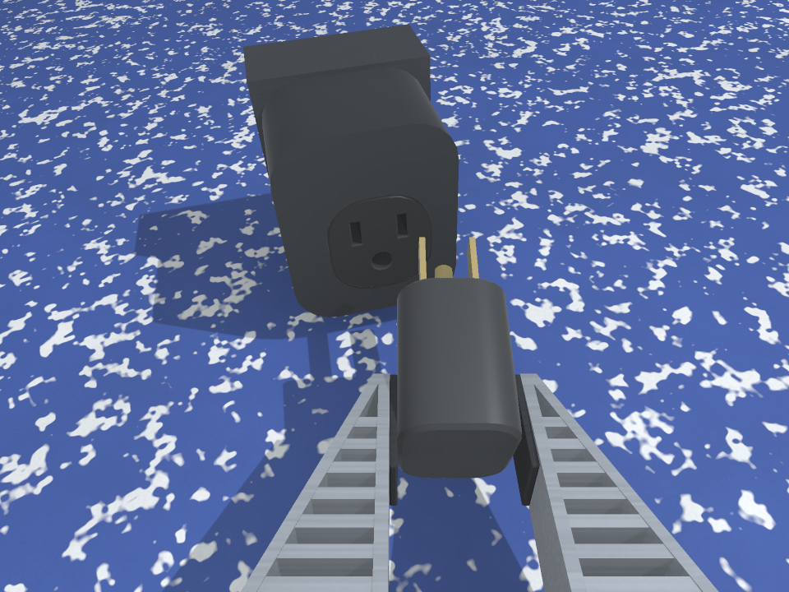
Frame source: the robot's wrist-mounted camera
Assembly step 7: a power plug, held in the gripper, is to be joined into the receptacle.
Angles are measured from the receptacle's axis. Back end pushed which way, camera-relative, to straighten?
Toward the camera.
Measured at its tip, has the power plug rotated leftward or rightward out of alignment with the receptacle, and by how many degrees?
Rightward, 16°
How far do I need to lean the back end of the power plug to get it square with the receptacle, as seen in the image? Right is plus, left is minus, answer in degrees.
16°
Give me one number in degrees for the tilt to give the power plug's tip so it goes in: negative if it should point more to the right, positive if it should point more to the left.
+16°
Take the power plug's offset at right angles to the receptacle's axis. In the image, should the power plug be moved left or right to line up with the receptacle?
Left
